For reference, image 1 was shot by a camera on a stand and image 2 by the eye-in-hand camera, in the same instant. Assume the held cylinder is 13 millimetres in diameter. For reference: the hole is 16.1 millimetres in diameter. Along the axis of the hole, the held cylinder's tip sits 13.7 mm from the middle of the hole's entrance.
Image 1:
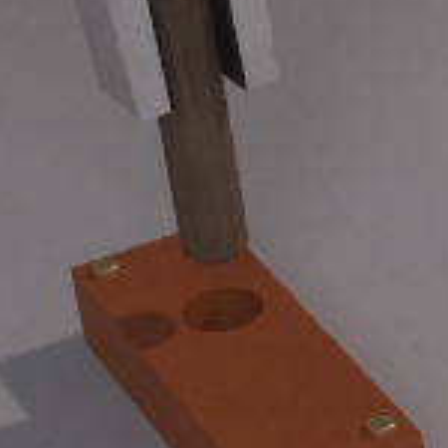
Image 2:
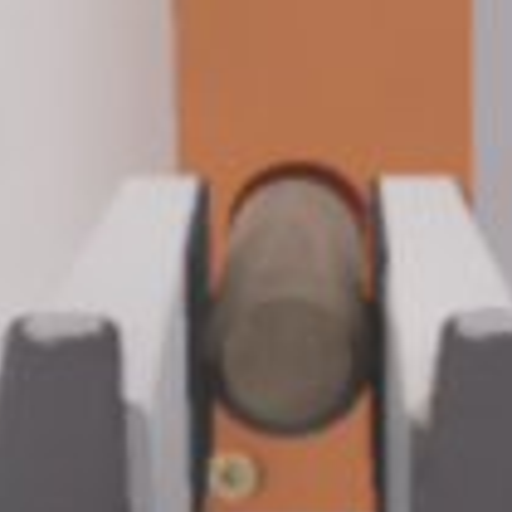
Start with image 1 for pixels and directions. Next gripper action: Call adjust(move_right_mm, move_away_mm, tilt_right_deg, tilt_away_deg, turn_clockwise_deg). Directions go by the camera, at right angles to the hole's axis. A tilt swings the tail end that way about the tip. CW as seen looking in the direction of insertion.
adjust(-0.8, 1.0, 0, 0, 0)
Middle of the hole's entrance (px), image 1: (222, 309)
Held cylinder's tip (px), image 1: (216, 251)
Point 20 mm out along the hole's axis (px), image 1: (207, 221)
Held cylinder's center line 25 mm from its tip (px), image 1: (197, 137)
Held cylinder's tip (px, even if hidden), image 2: (294, 241)
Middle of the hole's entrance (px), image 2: (299, 232)
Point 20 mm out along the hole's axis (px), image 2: (298, 263)
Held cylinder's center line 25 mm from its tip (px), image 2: (291, 284)
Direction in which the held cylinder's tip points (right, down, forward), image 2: [-0.04, -0.18, 0.98]
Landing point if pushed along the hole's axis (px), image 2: (295, 221)
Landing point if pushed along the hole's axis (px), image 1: (227, 311)
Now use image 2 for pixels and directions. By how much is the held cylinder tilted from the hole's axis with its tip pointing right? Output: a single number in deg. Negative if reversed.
0
